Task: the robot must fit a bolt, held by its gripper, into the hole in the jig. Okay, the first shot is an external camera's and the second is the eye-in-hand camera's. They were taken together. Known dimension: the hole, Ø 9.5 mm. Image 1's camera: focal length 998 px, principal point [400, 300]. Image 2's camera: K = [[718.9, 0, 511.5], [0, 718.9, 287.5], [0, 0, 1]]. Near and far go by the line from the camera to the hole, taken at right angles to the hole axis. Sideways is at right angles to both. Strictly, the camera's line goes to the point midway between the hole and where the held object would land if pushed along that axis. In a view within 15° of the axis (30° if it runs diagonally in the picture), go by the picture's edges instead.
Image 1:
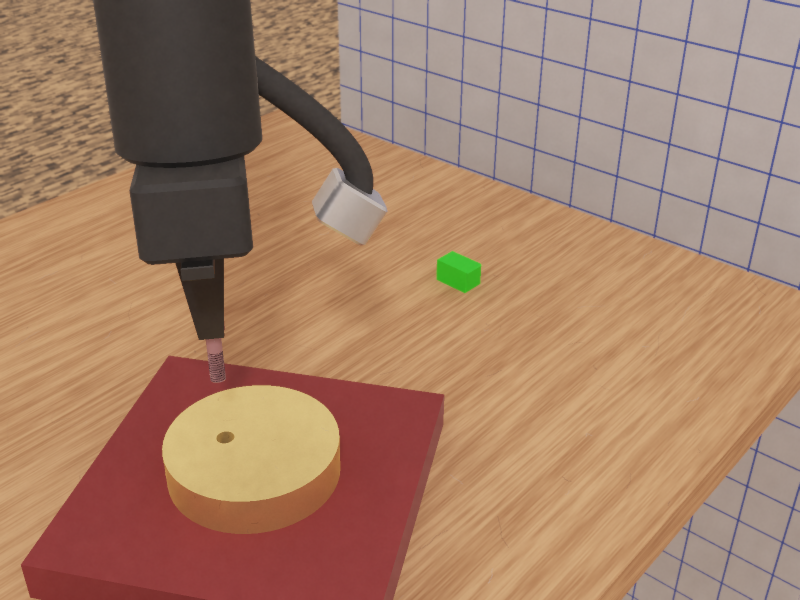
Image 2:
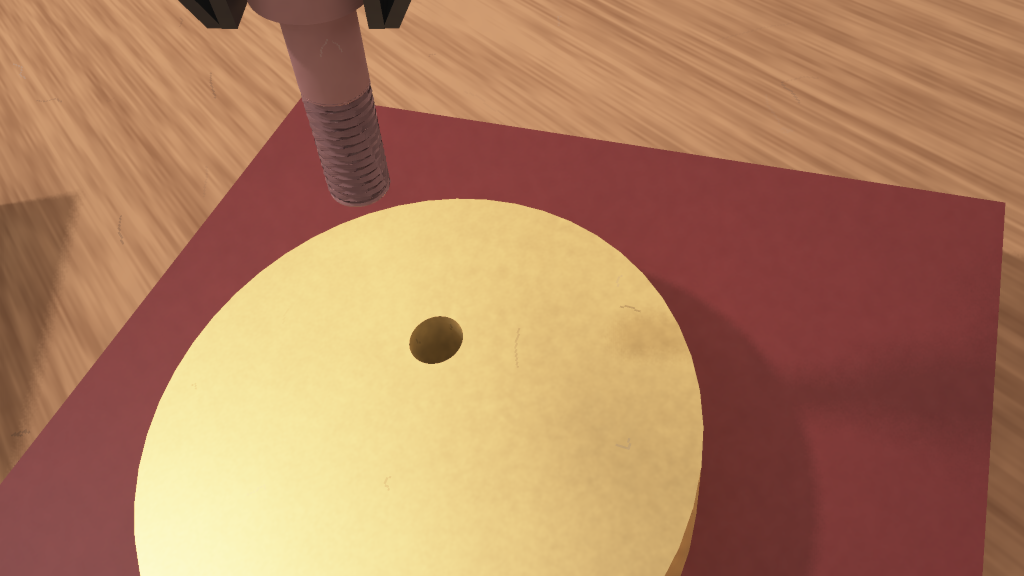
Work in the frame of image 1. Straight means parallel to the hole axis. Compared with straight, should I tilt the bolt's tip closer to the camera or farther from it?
Farther from the camera.
